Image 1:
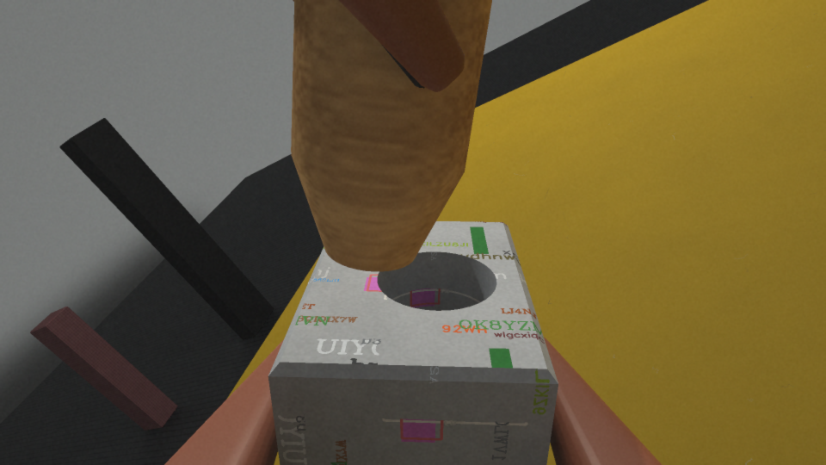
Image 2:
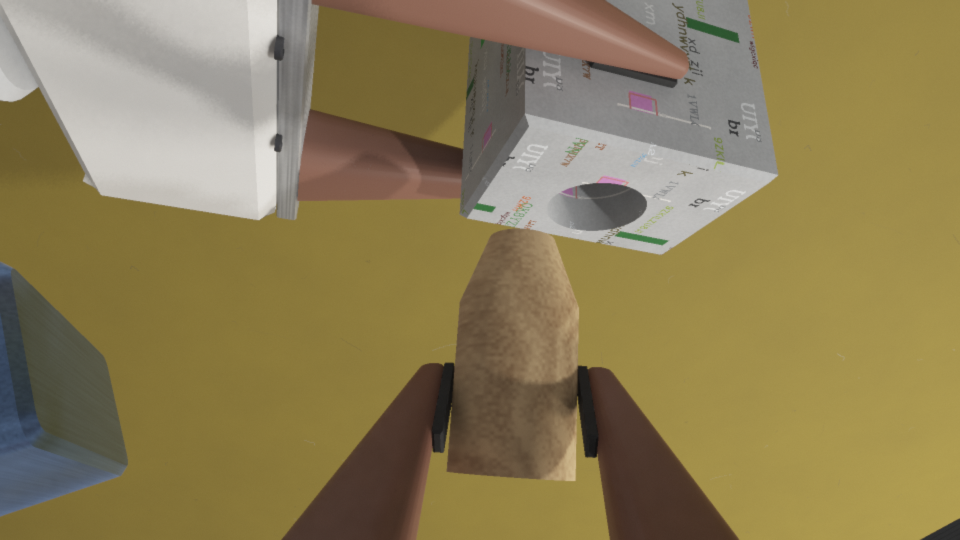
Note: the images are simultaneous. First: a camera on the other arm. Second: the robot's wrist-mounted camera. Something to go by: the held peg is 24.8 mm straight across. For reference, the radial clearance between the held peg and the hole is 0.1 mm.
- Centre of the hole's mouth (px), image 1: (436, 278)
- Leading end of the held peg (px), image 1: (370, 249)
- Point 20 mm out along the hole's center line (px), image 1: (439, 188)
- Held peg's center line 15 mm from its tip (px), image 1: (379, 156)
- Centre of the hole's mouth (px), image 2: (596, 208)
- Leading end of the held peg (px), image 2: (522, 240)
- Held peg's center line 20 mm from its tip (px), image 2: (517, 331)
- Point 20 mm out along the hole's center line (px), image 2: (599, 281)
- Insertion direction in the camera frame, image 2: [0.04, -0.92, 0.39]
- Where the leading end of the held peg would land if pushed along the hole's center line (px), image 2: (522, 167)
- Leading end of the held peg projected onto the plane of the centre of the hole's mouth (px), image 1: (373, 347)

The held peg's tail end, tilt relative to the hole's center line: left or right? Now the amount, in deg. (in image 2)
2.4 deg left

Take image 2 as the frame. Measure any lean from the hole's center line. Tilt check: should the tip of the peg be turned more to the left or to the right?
left

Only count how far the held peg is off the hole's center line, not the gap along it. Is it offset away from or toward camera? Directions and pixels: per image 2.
Toward

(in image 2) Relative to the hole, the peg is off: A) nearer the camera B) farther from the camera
A
